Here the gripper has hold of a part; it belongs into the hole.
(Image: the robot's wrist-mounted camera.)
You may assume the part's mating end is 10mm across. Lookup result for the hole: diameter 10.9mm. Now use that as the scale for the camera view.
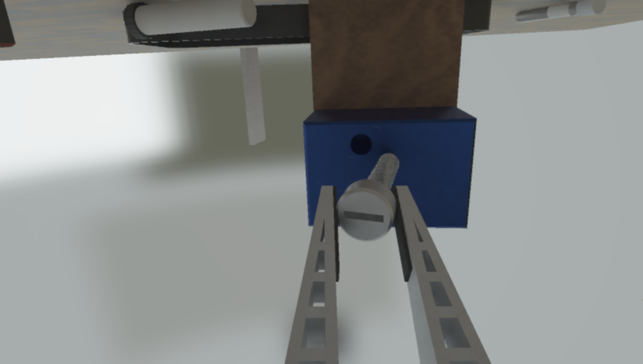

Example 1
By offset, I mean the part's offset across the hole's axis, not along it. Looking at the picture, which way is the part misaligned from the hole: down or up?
Down
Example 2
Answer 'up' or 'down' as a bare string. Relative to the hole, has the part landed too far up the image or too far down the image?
down
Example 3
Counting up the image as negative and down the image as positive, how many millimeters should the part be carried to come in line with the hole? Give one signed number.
-6 mm
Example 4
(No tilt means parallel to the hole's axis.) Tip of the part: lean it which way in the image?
Left
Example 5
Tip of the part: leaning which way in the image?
Right
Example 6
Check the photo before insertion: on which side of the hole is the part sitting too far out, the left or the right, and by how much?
The right, 14 mm
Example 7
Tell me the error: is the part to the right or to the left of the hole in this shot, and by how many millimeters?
To the right, 14 millimeters
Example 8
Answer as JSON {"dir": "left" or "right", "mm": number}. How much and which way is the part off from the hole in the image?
{"dir": "right", "mm": 14}
